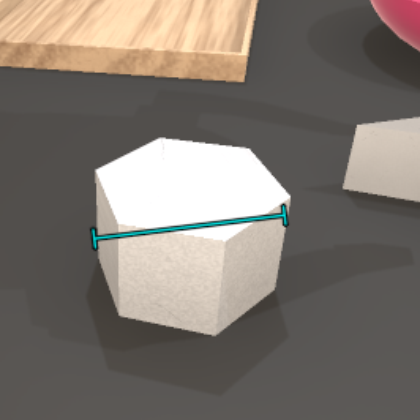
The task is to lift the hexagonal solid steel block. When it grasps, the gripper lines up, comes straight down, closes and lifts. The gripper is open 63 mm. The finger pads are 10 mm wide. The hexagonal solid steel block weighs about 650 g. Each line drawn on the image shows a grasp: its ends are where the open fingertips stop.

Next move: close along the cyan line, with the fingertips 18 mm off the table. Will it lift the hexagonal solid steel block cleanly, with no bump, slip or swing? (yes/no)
yes
